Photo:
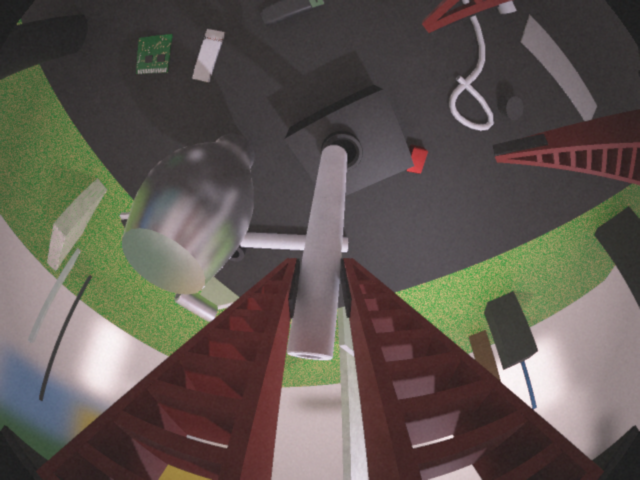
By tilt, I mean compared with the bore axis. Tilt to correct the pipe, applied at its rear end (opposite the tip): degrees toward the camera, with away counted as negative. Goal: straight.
9°
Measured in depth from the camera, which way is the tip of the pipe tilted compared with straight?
Toward the camera
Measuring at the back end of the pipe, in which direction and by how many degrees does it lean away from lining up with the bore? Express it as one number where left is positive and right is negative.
+8°
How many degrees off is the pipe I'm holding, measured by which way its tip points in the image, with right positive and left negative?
8°
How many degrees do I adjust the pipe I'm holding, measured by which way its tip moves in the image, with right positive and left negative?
-8°
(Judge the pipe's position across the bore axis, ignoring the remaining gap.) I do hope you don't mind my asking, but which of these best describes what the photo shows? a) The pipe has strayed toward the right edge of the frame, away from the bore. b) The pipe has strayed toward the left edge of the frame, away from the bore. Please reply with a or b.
b
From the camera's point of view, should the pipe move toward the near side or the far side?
Toward the far side.
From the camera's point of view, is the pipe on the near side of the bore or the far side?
The near side.
